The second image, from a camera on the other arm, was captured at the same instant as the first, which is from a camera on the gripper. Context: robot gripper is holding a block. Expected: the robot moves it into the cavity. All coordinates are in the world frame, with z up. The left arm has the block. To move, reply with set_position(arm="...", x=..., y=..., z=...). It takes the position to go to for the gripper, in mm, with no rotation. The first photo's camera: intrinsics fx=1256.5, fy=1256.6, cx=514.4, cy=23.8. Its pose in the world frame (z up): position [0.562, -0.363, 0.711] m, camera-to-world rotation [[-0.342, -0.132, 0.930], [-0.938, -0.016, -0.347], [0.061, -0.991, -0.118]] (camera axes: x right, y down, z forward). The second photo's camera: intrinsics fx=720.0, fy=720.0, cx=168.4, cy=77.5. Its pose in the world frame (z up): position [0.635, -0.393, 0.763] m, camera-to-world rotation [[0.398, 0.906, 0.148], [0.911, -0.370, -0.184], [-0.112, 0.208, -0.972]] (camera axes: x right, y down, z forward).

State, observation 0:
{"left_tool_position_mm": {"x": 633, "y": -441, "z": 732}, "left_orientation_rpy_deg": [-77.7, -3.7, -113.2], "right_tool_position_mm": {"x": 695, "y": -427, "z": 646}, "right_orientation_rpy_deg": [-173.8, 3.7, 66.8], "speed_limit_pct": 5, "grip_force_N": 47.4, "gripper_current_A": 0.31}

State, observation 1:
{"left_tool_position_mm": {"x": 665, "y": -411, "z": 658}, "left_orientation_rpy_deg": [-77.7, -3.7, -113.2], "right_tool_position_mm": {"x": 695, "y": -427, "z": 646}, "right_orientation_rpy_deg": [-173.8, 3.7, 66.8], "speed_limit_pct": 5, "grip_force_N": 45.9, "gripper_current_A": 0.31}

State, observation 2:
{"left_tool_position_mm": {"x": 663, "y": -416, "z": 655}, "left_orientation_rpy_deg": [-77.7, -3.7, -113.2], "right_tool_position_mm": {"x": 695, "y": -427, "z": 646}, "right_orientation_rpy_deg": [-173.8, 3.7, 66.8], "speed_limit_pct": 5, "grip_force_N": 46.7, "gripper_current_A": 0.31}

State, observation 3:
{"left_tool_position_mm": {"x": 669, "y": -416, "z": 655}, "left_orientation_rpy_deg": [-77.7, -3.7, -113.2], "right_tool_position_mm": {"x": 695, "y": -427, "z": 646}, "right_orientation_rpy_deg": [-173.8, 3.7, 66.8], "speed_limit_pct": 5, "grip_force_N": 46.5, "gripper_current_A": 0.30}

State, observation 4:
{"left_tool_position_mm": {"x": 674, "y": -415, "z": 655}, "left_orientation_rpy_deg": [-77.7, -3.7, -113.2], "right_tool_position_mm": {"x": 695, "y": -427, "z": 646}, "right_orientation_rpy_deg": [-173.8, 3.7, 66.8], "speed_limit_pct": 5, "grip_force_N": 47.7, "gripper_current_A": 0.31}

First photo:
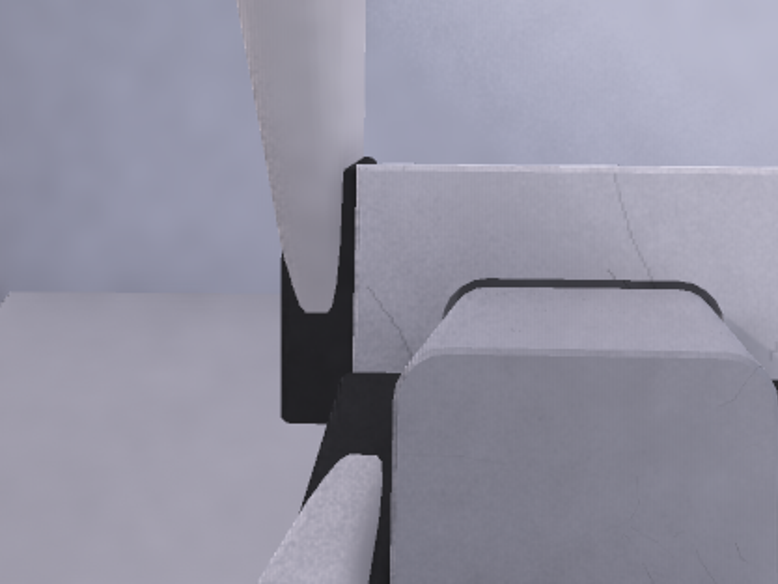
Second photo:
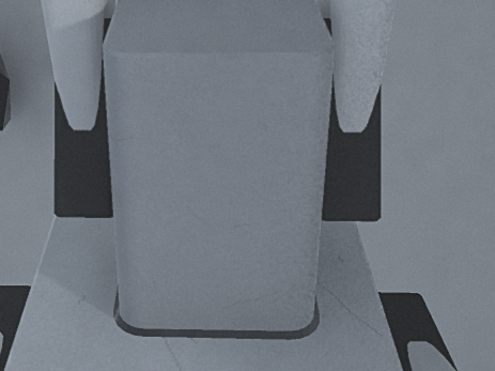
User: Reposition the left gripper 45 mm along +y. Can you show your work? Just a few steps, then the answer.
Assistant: Now at {"x": 674, "y": -415, "z": 655}
Move by {"x": 0, "y": 45, "z": 0}
x: 674 + 0 = 674
y: -415 + 45 = -370
z: 655 + 0 = 655
Final answer: set_position(arm="left", x=674, y=-370, z=655)
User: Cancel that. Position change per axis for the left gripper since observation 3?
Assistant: {"x": 5, "y": 1, "z": 0}
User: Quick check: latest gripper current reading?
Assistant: 0.31 A
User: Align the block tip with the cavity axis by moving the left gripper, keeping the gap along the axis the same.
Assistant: set_position(arm="left", x=674, y=-415, z=655)
